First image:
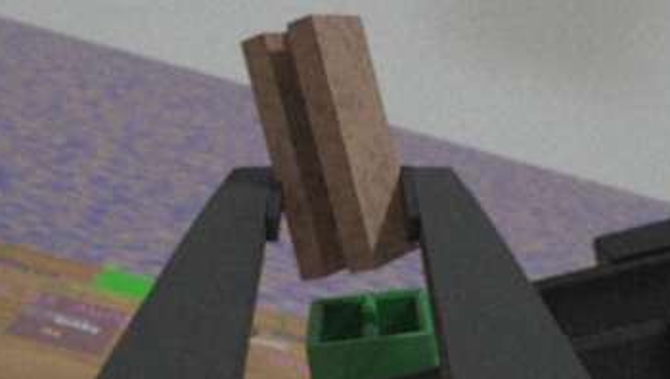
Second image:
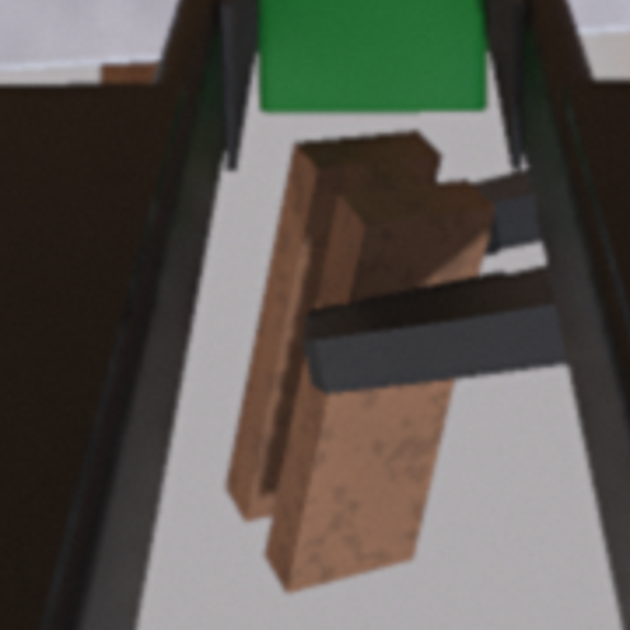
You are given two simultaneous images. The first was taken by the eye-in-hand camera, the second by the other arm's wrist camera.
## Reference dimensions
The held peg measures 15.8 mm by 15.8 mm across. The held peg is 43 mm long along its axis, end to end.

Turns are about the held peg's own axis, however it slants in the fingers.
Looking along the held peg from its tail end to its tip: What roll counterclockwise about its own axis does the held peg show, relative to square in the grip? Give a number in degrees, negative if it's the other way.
-33
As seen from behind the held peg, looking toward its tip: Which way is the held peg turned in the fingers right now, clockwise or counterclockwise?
clockwise
